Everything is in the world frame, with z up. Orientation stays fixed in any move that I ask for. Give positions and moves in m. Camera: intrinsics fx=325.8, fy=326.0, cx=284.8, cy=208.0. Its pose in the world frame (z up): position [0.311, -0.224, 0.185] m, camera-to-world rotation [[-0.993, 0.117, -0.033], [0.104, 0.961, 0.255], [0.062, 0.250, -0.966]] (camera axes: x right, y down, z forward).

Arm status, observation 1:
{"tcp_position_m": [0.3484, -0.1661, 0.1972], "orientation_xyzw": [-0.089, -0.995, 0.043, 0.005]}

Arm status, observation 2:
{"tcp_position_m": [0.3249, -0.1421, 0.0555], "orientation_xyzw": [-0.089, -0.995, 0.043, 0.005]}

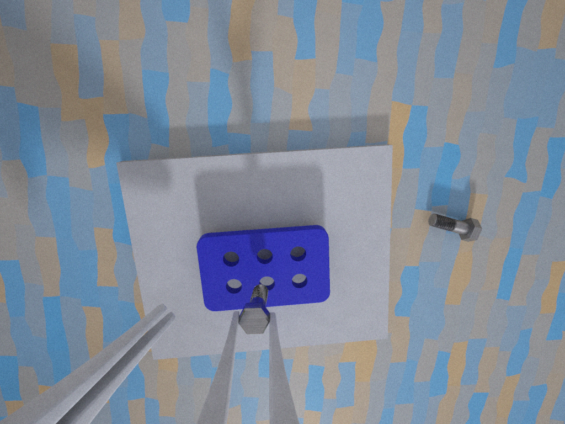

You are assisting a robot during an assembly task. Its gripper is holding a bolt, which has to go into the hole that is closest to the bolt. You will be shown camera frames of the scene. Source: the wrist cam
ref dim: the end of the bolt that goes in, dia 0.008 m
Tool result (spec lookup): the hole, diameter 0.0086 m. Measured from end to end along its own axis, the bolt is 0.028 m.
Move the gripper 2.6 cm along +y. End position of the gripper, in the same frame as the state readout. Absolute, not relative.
[0.3249, -0.1161, 0.0555]
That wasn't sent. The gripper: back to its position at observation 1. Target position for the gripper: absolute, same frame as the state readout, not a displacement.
[0.3484, -0.1661, 0.1972]
